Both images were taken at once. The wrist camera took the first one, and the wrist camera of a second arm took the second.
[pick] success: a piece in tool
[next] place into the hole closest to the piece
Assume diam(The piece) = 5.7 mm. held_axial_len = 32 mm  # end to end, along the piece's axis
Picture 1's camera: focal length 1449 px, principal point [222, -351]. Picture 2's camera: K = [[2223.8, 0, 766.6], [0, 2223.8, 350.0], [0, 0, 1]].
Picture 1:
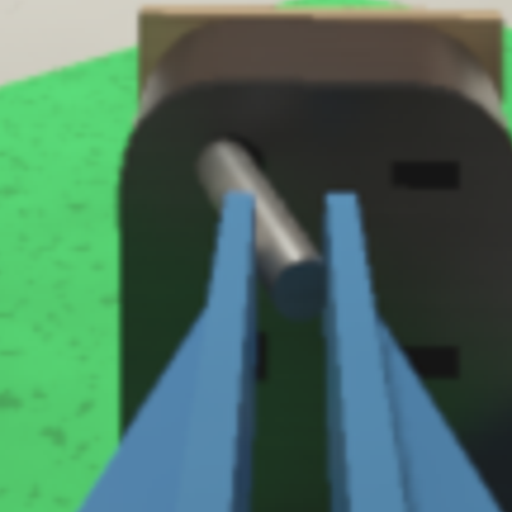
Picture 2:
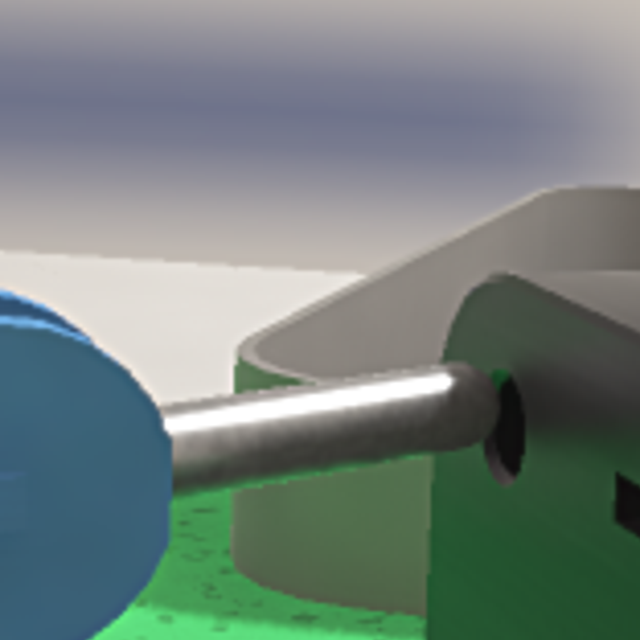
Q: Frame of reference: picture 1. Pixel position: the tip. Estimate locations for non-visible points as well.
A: [217, 158]
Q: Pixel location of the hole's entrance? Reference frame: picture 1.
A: [232, 170]
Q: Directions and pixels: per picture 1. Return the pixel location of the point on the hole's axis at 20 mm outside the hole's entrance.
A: [221, 247]
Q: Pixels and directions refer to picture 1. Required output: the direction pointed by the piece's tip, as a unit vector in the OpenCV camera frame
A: [-0.25, -0.03, 0.97]
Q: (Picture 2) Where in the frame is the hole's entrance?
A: [502, 427]
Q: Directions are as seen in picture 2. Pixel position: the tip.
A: [489, 400]
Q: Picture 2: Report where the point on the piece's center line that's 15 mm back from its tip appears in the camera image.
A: [301, 431]
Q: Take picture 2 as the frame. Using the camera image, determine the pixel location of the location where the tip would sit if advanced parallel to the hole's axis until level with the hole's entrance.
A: [493, 400]
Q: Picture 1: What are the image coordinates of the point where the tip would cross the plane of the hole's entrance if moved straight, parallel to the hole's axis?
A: [217, 157]
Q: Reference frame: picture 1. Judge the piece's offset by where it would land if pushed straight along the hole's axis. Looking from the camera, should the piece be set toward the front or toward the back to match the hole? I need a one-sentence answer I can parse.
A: It should be set toward the back.
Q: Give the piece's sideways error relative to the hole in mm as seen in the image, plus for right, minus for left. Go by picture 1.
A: -1.9 mm
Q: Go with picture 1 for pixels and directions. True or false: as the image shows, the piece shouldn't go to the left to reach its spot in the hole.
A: True
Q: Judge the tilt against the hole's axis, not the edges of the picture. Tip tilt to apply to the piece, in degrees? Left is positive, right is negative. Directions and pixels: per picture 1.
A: -18°
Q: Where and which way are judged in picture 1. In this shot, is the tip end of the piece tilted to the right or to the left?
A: It's tilted to the left.
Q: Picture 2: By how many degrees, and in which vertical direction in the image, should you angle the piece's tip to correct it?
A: 5° down
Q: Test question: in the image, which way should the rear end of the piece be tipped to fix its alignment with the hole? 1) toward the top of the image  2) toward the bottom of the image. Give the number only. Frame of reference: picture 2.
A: 1
